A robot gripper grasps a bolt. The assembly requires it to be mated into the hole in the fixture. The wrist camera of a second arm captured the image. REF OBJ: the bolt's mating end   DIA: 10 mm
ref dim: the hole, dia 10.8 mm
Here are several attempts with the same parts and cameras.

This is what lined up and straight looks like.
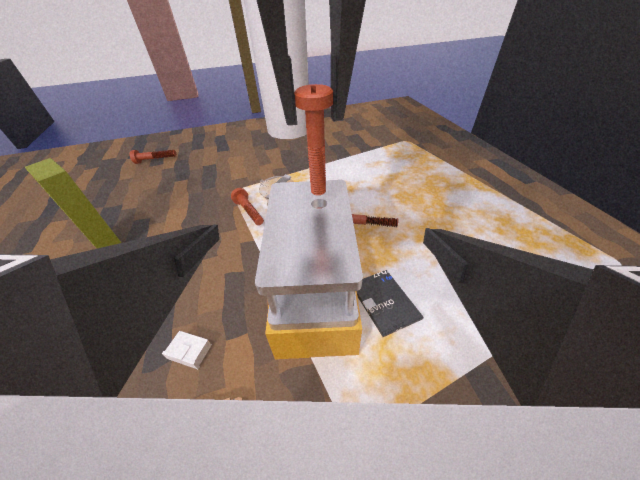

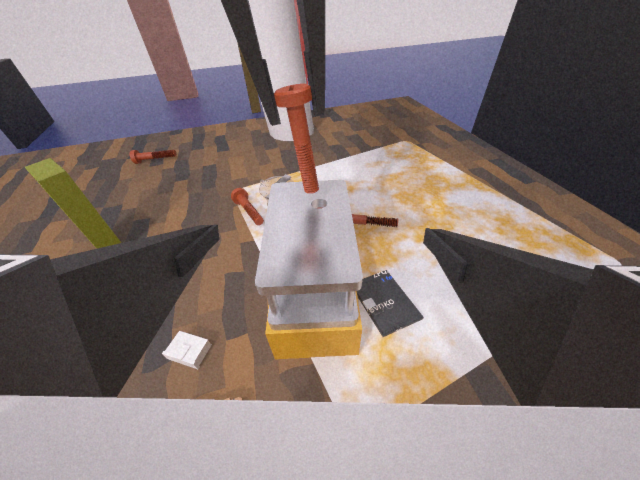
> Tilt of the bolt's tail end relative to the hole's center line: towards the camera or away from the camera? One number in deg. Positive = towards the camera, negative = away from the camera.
-5
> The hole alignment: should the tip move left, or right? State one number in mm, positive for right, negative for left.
4.3
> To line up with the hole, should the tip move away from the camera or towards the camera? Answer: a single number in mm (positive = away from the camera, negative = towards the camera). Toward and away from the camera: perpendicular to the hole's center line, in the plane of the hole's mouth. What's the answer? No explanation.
-2.5
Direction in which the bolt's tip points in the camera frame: [0.16, 0.76, 0.63]

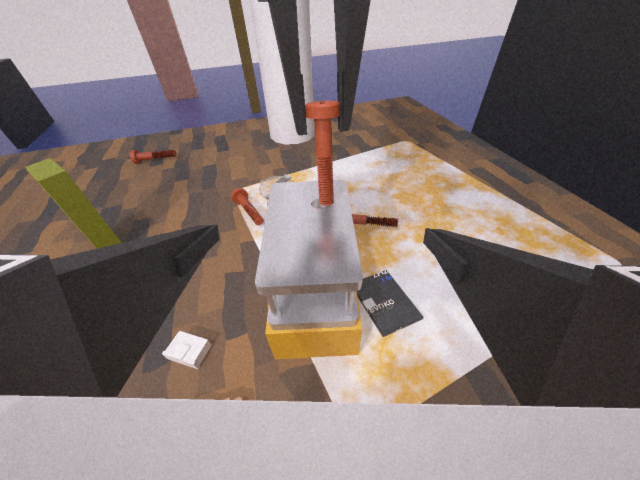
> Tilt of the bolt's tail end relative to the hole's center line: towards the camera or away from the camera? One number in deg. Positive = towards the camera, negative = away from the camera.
-12
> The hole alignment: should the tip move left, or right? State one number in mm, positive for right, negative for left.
-4.9
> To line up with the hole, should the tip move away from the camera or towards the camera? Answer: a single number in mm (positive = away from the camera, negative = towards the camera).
0.8
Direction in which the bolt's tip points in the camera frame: [0.06, 0.84, 0.54]

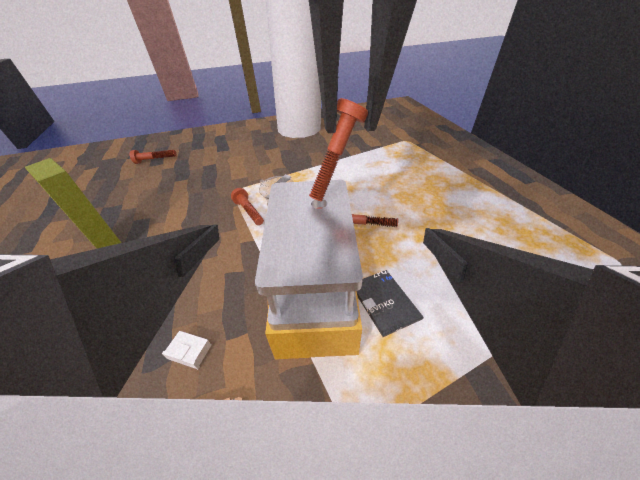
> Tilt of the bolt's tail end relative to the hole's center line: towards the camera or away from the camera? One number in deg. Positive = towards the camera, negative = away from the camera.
-23
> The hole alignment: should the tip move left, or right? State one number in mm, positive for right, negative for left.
2.2
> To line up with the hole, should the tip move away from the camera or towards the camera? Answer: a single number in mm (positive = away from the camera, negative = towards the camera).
0.3
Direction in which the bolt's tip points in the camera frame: [-0.38, 0.86, 0.33]

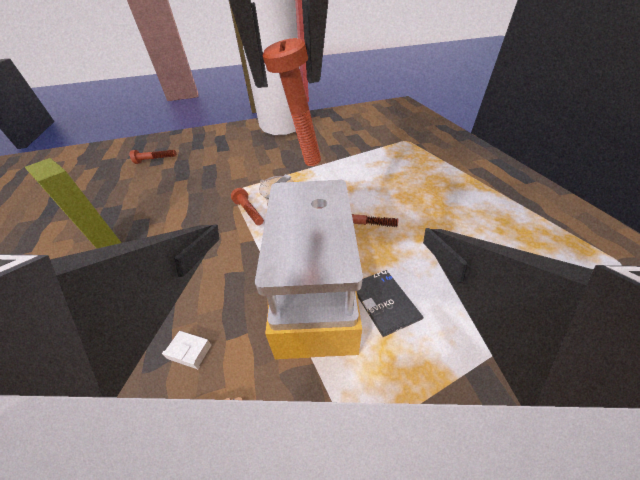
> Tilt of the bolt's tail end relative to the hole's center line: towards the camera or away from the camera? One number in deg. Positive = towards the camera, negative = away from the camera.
7
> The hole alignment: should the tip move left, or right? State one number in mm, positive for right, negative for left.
2.2
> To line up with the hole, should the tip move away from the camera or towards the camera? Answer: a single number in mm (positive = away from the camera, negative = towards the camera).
-2.3
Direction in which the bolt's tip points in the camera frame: [0.20, 0.61, 0.77]

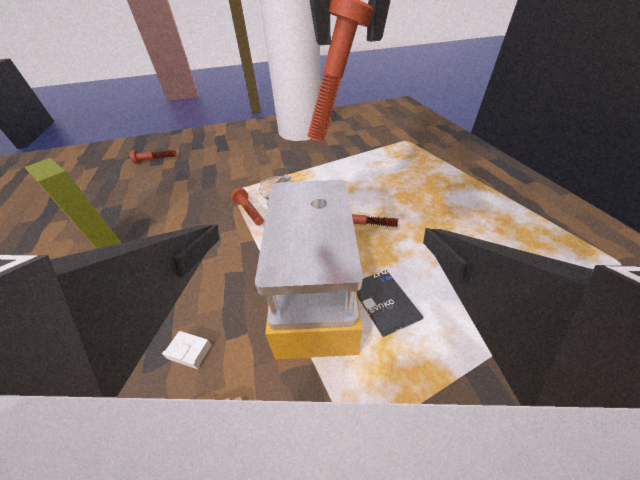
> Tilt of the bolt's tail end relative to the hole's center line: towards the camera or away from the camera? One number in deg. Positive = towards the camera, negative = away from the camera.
-7
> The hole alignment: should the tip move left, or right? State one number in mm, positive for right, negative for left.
0.2
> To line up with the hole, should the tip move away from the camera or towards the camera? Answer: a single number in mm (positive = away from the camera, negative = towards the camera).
0.3
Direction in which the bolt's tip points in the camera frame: [-0.28, 0.77, 0.58]
